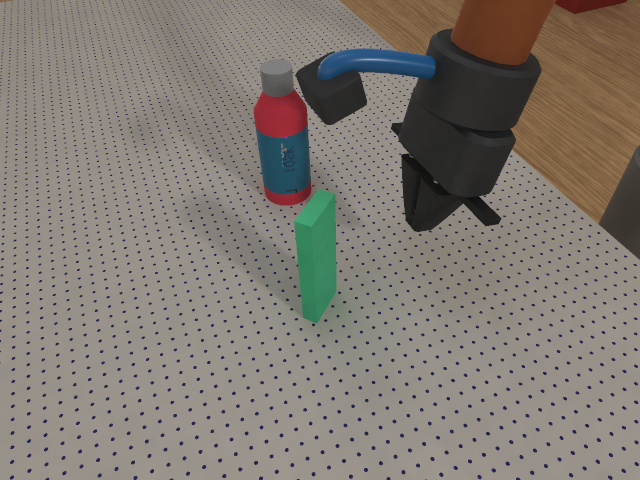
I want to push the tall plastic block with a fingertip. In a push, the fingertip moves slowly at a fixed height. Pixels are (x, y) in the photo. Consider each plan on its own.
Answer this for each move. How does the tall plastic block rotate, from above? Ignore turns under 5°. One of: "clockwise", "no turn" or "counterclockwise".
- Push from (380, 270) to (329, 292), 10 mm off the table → counterclockwise
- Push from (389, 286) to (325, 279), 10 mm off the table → counterclockwise
